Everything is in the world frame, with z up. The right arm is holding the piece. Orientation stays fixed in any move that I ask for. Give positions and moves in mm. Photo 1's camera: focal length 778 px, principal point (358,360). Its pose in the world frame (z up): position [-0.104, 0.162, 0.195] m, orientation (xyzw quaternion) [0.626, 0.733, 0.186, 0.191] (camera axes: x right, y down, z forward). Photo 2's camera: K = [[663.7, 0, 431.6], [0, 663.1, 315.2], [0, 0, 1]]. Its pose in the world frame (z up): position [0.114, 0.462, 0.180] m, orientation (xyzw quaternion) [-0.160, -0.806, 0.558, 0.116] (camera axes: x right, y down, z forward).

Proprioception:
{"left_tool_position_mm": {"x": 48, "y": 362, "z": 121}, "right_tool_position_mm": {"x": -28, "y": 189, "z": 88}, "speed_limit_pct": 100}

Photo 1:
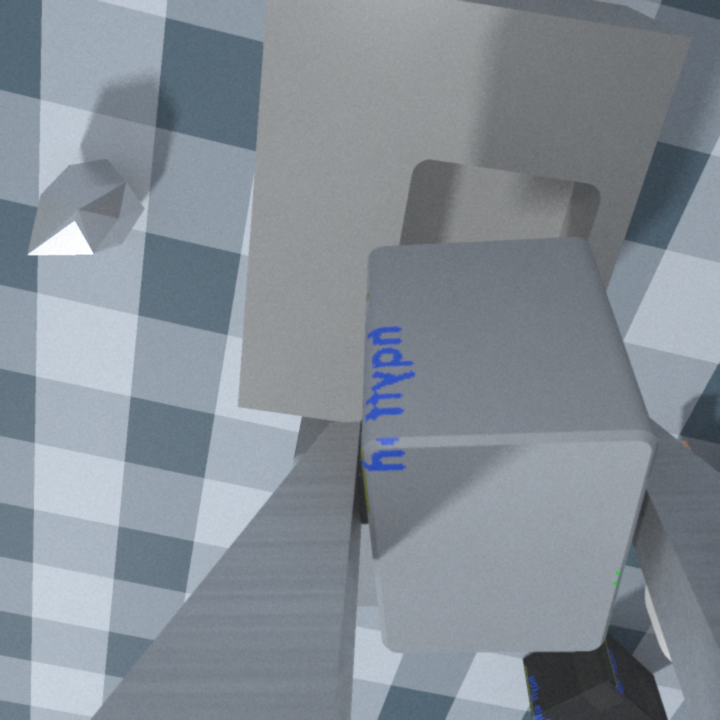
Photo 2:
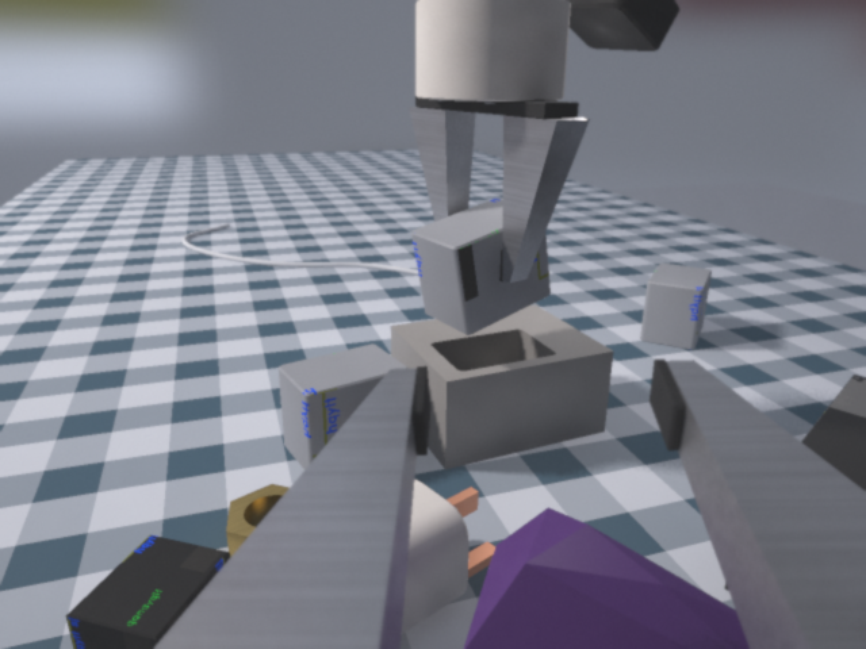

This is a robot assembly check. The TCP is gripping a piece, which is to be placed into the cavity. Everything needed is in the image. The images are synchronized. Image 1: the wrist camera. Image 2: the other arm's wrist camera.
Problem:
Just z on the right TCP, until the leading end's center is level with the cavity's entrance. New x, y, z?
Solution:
{"x": -28, "y": 189, "z": 65}
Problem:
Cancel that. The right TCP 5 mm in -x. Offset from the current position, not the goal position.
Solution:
{"x": -5, "y": 0, "z": 0}
